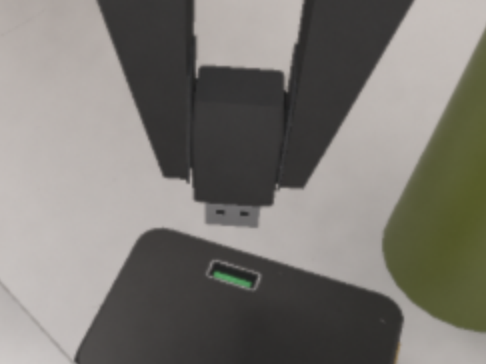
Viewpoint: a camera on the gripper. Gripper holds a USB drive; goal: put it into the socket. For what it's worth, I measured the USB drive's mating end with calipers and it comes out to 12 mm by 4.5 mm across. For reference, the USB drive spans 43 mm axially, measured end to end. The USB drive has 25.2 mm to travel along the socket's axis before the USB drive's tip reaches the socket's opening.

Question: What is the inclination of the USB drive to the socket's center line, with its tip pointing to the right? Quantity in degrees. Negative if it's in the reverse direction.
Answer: 1
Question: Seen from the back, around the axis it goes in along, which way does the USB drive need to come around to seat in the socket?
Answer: Clockwise
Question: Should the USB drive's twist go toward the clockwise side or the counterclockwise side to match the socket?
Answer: clockwise
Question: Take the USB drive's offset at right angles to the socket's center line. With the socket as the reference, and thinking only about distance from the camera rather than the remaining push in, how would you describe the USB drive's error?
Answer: Closer to the camera than the target
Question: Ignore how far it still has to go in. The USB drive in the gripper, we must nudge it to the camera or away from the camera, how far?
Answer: Away from the camera, 2.5 mm.
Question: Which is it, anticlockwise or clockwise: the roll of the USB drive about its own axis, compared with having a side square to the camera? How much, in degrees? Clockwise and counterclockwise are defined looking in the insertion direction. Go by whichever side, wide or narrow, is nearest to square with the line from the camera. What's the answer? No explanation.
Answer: Clockwise, 1°
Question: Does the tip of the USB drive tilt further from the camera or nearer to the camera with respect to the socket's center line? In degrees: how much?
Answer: Further, 7°
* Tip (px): [232, 218]
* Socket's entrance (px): [233, 275]
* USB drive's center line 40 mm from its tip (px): [239, 96]
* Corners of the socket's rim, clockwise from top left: [214, 260], [259, 274], [253, 289], [207, 275]
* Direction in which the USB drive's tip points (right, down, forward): [-0.03, 0.50, 0.87]
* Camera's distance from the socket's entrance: 18.5 cm
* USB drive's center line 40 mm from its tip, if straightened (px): [246, 77]
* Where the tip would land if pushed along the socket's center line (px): [226, 282]
